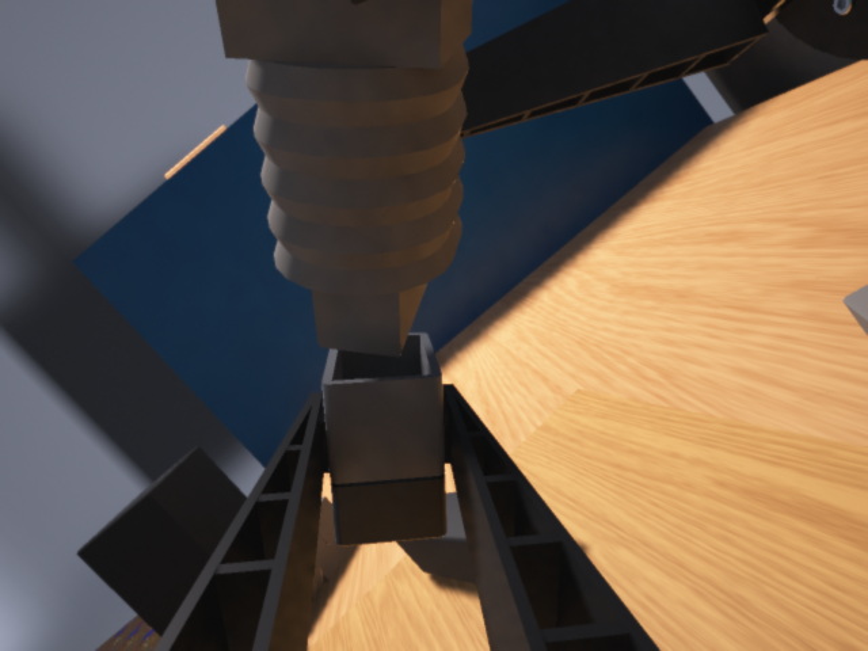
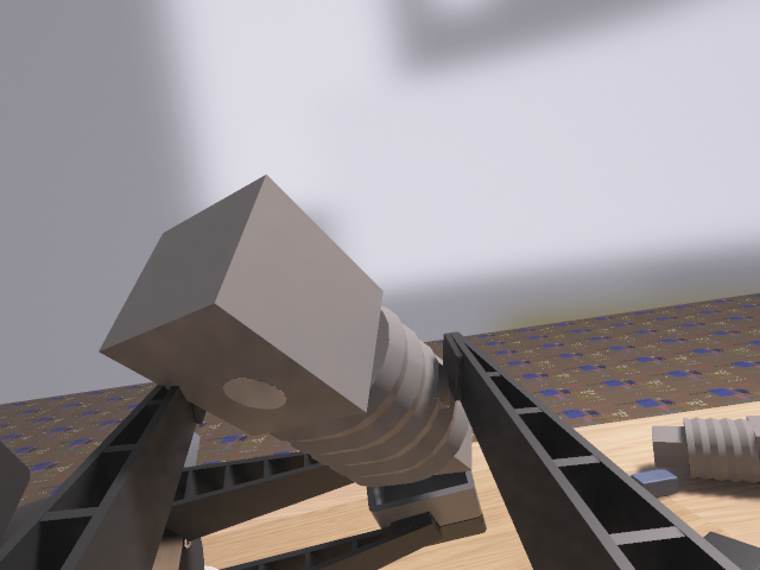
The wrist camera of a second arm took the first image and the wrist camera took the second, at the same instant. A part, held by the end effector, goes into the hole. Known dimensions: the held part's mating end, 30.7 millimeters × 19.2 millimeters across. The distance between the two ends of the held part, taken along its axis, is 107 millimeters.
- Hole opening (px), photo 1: [381, 354]
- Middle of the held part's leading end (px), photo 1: [377, 317]
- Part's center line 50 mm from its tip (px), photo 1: [366, 107]
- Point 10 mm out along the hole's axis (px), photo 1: [378, 313]
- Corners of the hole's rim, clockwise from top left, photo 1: [339, 339], [420, 334], [432, 374], [331, 380]
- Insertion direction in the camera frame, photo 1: [0.03, 0.97, 0.25]
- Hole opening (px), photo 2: [415, 465]
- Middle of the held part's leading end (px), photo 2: [433, 448]
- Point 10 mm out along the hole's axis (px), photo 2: [409, 451]
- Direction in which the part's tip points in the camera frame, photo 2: [0.57, 0.57, 0.59]
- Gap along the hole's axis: 7.3 mm
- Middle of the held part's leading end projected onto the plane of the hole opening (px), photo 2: [437, 459]
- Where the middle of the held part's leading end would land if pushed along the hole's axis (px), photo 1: [378, 345]

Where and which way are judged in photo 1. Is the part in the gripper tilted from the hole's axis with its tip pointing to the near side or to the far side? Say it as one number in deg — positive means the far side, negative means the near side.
21

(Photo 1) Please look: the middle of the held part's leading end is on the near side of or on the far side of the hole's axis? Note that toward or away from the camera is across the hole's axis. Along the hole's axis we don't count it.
Far side

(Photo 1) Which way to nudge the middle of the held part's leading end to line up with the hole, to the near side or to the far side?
Near side

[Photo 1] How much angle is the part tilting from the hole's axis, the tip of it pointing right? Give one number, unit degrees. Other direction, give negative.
0

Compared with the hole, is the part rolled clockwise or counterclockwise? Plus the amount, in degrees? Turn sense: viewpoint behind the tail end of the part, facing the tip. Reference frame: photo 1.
Clockwise, 17°

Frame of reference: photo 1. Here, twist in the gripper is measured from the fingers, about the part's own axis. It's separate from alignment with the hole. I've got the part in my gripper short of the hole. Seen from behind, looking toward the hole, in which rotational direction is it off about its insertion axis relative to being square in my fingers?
Clockwise
